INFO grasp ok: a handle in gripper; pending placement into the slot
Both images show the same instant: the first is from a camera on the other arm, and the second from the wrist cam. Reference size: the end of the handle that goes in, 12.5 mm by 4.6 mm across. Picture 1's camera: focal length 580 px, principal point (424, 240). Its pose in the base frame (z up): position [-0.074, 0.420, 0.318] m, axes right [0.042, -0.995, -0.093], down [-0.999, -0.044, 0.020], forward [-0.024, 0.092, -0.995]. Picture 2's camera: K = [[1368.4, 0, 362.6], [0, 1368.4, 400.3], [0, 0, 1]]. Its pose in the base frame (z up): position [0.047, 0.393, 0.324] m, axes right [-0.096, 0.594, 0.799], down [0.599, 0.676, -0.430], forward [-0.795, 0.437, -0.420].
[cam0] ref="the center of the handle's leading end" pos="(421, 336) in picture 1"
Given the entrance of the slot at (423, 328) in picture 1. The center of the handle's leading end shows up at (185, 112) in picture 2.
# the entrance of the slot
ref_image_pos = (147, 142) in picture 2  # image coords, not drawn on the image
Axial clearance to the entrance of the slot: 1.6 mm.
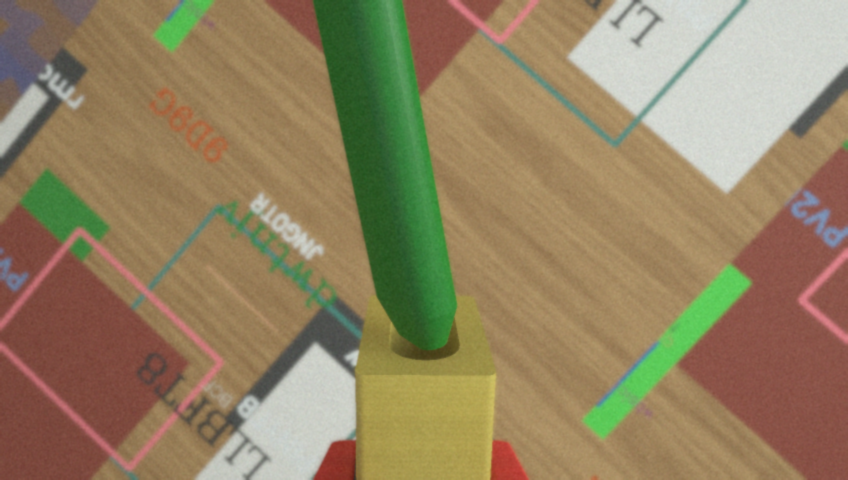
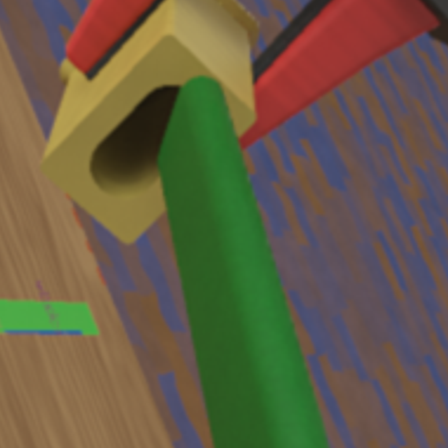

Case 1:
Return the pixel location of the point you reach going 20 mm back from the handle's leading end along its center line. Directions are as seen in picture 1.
(381, 136)
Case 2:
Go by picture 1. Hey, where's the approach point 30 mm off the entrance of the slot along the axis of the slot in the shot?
(429, 41)
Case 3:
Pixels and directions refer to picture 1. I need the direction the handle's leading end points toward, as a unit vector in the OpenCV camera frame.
[0.18, 0.96, 0.23]
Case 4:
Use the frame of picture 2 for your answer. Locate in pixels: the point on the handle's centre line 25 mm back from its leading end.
(215, 233)
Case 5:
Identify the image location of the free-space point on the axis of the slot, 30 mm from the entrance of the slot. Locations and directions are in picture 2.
(133, 248)
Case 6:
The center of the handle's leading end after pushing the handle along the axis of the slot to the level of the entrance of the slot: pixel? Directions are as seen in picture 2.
(186, 108)
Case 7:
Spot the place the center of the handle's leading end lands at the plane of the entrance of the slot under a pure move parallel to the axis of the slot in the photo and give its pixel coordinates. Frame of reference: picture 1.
(421, 351)
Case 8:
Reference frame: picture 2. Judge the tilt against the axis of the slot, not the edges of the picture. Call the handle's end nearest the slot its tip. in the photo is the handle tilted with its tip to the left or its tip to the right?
left
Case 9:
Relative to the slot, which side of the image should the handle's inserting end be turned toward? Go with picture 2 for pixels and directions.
Right
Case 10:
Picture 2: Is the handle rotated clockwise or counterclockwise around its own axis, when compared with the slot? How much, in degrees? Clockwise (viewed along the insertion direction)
26° counterclockwise
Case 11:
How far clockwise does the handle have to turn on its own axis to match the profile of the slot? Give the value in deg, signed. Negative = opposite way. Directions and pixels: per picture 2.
26
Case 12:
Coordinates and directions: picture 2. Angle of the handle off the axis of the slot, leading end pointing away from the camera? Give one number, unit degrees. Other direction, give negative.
-8
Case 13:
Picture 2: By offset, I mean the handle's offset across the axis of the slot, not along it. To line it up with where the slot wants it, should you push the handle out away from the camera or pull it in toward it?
Push out
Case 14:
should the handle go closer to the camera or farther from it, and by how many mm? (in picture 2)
farther from the camera, 4.4 mm
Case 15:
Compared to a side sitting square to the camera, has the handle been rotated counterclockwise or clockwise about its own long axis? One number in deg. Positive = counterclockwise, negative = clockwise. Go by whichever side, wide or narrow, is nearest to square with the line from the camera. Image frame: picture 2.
-30
